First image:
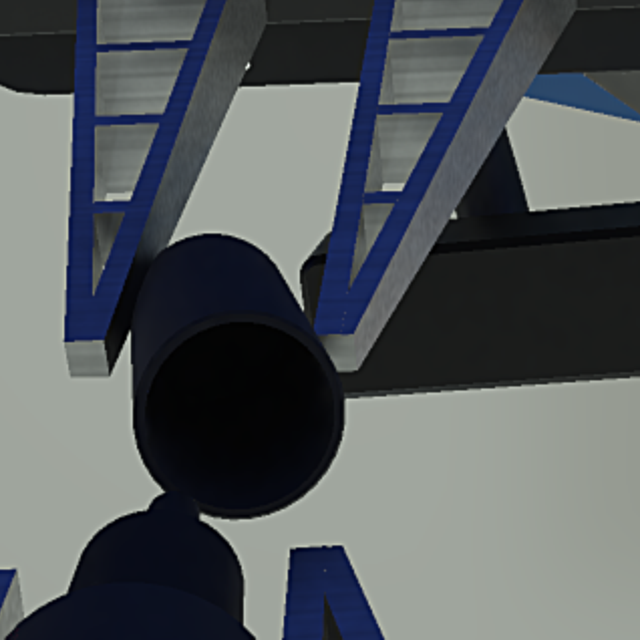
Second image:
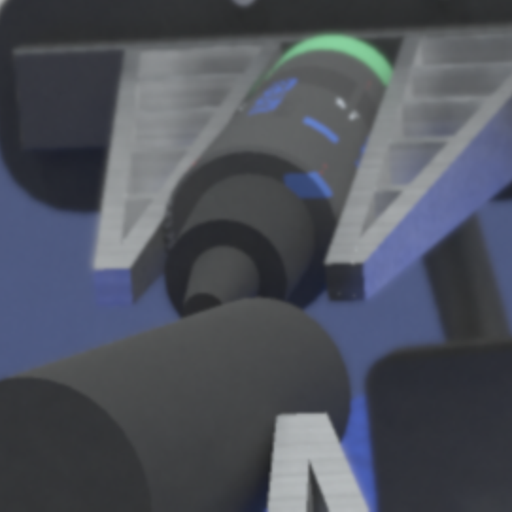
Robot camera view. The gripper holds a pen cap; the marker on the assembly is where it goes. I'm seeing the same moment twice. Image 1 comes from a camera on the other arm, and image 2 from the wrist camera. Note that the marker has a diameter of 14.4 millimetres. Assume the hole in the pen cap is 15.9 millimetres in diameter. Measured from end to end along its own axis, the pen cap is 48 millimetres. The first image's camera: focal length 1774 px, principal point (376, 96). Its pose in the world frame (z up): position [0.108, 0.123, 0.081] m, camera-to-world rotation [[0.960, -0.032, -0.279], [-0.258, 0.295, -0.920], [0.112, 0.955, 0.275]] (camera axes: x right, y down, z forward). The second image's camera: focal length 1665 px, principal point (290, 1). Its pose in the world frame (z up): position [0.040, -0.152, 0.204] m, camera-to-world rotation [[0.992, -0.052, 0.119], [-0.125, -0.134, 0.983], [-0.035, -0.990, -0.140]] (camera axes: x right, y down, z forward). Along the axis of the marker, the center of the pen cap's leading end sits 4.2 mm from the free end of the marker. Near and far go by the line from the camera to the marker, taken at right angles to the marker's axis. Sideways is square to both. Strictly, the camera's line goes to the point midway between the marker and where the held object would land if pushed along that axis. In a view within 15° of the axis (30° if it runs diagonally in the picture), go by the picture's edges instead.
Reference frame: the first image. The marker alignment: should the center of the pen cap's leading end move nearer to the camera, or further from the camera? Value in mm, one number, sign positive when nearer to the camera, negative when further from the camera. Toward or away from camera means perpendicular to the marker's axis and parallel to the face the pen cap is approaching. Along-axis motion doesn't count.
-7.7

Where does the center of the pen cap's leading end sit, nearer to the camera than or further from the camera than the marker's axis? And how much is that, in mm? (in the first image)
7.7 mm nearer

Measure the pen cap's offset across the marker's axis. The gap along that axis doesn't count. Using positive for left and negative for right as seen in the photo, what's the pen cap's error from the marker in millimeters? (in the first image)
-4.1 mm

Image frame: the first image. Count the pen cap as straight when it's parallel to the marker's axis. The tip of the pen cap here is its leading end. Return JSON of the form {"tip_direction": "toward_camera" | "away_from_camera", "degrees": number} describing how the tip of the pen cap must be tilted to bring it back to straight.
{"tip_direction": "away_from_camera", "degrees": 13.8}

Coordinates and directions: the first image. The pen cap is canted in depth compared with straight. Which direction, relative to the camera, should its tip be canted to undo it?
Away from the camera

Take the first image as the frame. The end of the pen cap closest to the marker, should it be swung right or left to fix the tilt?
It should be swung left.

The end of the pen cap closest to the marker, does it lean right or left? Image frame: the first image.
It leans right.
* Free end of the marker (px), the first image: (173, 514)
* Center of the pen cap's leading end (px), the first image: (240, 415)
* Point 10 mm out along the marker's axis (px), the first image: (184, 457)
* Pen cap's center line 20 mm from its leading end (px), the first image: (226, 366)
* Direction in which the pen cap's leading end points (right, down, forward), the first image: [0.14, 0.06, -0.99]
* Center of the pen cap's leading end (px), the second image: (261, 393)
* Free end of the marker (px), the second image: (204, 314)
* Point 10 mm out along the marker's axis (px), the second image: (182, 349)
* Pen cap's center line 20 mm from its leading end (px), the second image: (184, 432)
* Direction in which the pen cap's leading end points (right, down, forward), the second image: [0.30, 0.06, 0.95]
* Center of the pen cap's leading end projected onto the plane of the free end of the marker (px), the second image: (268, 376)
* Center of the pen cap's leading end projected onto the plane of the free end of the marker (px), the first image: (237, 438)
